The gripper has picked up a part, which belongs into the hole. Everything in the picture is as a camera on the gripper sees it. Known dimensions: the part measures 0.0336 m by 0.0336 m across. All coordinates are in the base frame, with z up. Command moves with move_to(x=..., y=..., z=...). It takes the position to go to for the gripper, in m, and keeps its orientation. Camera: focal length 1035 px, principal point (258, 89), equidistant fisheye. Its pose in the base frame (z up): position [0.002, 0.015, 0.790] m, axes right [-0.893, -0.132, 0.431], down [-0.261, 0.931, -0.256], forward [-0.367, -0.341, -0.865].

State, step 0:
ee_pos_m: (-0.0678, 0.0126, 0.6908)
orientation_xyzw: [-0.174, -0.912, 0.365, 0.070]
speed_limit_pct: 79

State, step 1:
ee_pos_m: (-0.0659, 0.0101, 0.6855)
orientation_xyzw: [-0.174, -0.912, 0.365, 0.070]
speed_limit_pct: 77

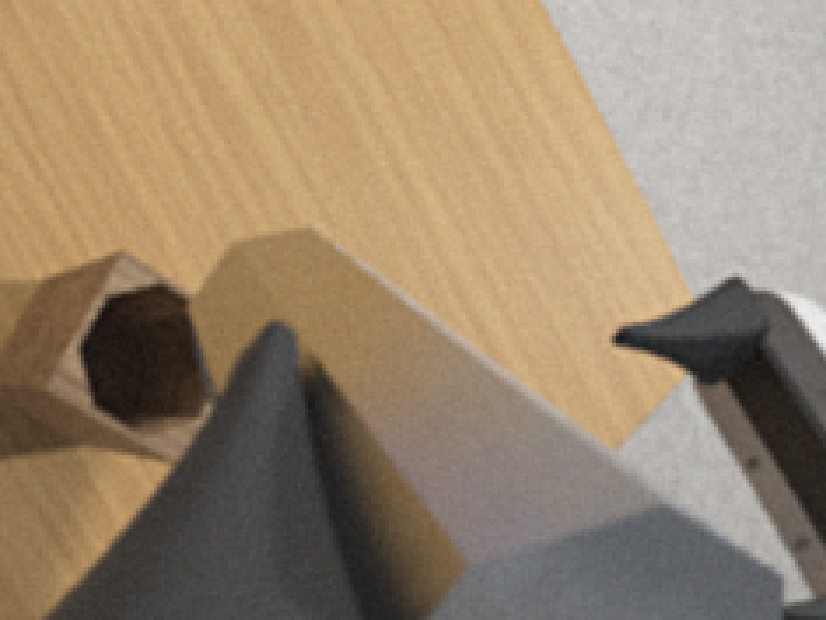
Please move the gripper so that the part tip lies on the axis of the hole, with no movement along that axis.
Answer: move_to(x=-0.0640, y=0.0153, z=0.6855)
